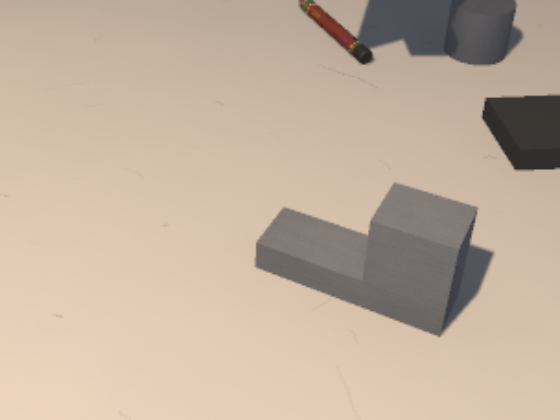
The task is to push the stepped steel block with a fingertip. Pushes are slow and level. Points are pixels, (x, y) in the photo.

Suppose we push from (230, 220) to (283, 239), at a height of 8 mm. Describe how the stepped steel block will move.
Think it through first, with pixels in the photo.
In the photo, it goes mostly right.
The center of mass is at (385, 257). Projected to the push's height, it's at (382, 274).
The push's line passes through the center of mass.
Pushing right, through the center of mass, slides it with almost no turn.
Answer: It slides along with almost no turn.
